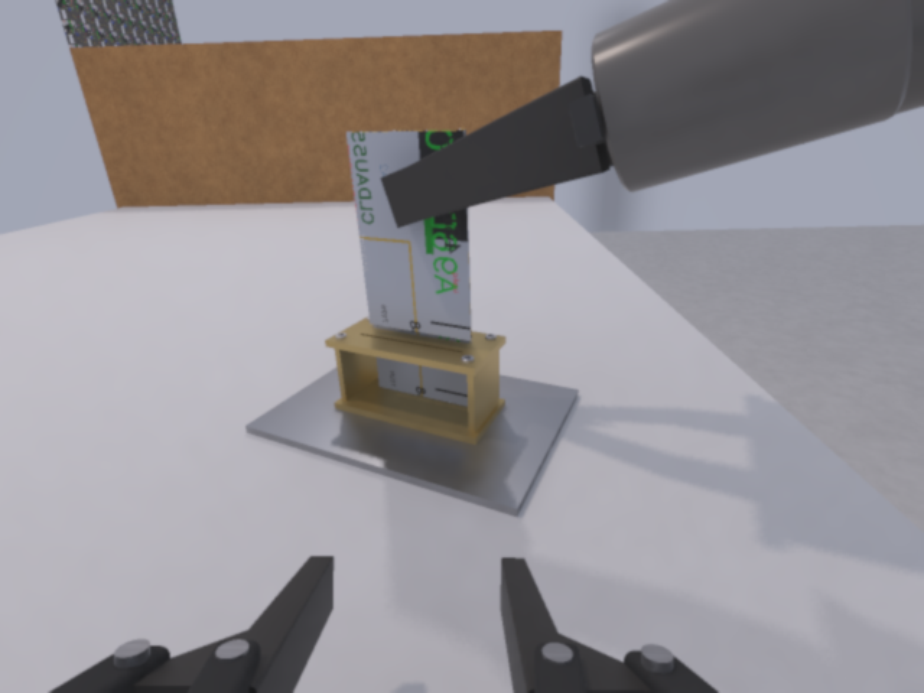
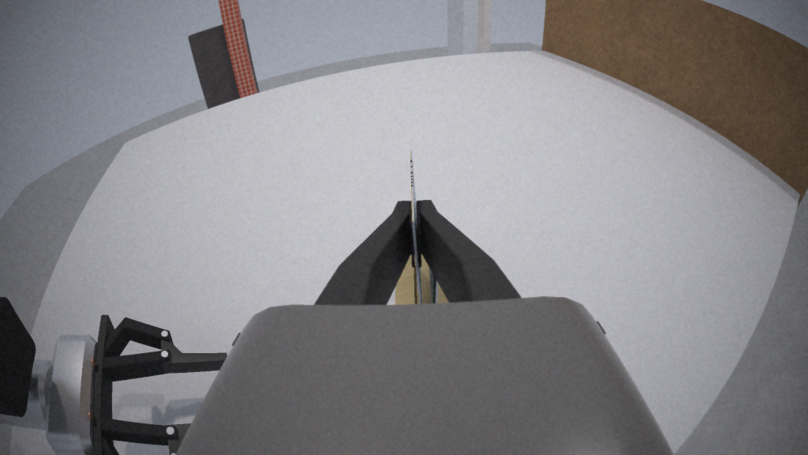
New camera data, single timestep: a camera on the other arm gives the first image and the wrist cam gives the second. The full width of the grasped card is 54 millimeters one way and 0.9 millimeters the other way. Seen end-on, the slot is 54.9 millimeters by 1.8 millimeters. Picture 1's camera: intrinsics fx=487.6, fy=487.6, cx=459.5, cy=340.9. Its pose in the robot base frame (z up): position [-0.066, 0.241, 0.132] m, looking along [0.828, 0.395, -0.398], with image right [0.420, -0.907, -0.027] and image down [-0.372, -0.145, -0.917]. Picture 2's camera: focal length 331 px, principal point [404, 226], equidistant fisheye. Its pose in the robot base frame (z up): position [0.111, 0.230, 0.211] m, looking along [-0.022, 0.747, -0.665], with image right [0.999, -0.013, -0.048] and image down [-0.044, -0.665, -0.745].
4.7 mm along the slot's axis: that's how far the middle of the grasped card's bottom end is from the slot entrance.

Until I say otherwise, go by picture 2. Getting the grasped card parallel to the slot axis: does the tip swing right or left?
left
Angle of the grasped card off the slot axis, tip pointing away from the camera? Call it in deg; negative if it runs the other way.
0
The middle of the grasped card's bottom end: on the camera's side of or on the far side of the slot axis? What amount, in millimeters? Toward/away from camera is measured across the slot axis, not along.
camera's side, 3.7 mm
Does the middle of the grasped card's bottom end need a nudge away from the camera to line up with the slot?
yes
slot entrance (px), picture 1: [408, 342]
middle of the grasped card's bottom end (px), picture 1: [418, 331]
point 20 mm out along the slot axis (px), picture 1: [405, 301]
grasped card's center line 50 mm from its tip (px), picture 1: [410, 223]
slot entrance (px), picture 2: [415, 298]
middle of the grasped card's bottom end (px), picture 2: [421, 298]
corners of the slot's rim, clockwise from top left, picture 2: [413, 266], [416, 266], [418, 335], [415, 335]
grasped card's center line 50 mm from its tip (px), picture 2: [416, 239]
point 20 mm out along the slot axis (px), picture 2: [415, 278]
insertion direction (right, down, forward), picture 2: [0.05, 0.75, 0.66]
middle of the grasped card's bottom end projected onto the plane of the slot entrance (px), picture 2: [421, 303]
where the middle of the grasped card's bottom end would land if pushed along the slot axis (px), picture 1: [419, 341]
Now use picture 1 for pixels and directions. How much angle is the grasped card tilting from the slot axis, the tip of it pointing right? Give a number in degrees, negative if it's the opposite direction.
1
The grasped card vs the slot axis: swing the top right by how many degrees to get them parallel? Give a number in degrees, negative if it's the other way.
1
